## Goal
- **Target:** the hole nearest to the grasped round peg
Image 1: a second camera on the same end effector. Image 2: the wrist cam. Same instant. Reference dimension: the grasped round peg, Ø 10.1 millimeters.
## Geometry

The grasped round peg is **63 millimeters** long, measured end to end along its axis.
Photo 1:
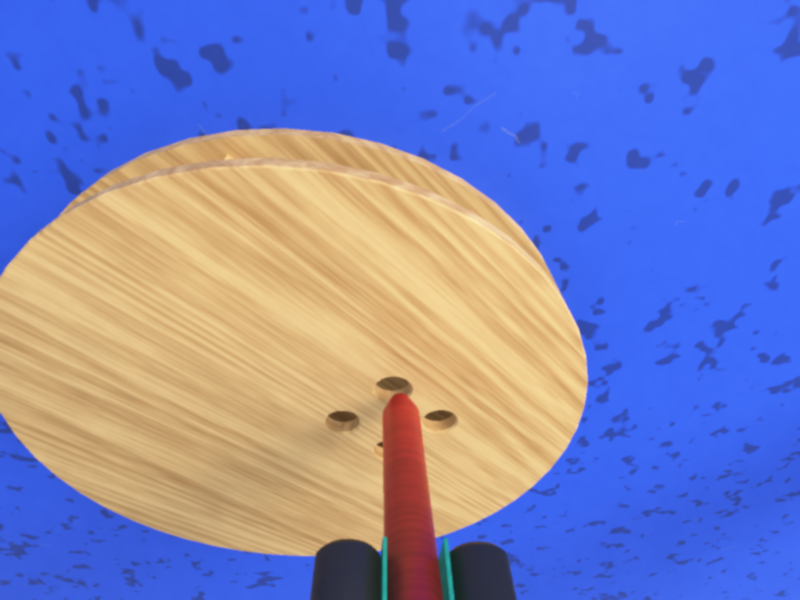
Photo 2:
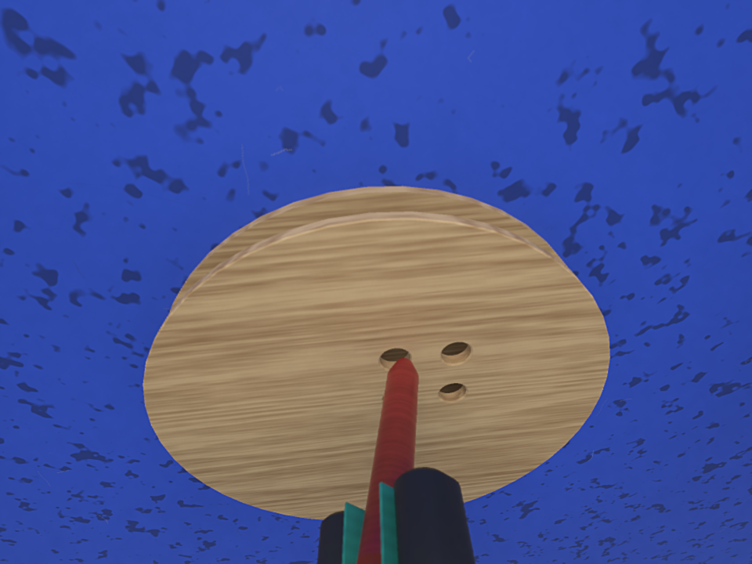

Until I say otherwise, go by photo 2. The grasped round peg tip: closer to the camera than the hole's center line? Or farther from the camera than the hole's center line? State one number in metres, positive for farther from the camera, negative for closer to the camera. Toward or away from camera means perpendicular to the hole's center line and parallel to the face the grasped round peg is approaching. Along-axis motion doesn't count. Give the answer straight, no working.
0.0000
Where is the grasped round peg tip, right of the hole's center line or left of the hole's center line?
right
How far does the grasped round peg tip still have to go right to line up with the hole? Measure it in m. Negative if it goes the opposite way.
-0.0027
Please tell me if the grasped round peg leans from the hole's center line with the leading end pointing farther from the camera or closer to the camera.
farther
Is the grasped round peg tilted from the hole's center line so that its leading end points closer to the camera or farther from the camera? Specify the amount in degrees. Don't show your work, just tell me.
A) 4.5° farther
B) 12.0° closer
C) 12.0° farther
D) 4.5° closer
C
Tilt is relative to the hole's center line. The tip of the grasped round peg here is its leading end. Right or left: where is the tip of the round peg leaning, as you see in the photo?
right
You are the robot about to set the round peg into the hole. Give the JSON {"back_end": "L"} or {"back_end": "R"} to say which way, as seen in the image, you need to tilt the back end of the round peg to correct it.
{"back_end": "R"}
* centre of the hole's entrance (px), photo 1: (392, 390)
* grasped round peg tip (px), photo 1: (400, 401)
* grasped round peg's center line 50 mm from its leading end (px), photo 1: (411, 560)
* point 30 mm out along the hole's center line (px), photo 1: (396, 488)
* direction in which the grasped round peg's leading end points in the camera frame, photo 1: [-0.04, -0.39, 0.92]
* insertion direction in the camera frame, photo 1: [-0.04, -0.62, 0.78]
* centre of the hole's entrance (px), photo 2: (395, 360)
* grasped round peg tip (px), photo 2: (404, 365)
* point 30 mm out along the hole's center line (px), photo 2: (408, 440)
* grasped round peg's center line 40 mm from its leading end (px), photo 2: (393, 467)
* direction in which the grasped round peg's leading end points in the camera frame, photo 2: [0.13, -0.44, 0.89]
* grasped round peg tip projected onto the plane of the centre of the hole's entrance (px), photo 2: (403, 358)
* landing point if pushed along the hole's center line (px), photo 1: (399, 394)
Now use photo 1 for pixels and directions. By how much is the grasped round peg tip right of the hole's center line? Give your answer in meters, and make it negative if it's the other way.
0.0019
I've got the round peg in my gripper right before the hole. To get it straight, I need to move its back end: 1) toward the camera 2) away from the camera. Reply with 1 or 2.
2
